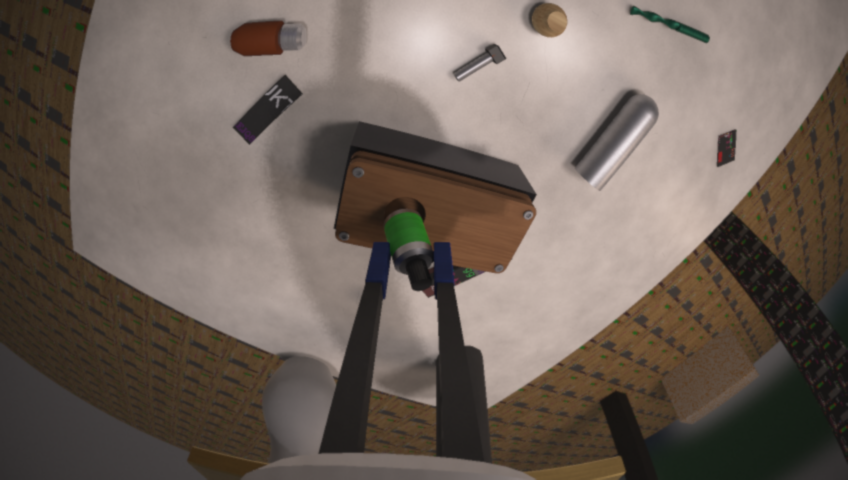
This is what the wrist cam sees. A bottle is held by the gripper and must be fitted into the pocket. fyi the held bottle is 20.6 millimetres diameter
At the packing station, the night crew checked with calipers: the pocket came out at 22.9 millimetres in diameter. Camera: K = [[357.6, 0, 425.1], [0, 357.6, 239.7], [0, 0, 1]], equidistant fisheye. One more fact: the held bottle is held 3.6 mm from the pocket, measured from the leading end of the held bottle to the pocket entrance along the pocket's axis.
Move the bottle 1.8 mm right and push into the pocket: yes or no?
No. Tilt the bottle's rear end 13 degrees left and 13 degrees toward the camera, pivoting on its leading end. Then make that move, and guide it straight in.
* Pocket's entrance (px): (404, 215)
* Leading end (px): (401, 220)
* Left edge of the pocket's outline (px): (383, 215)
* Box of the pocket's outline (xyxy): [384, 197, 425, 232]
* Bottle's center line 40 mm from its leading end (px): (420, 280)
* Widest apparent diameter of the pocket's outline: 42 px
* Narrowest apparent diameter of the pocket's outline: 35 px
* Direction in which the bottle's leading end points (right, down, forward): [-0.26, -0.75, 0.61]
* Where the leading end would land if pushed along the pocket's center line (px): (401, 216)
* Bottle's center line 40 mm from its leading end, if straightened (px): (401, 269)
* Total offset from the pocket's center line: 2.0 mm
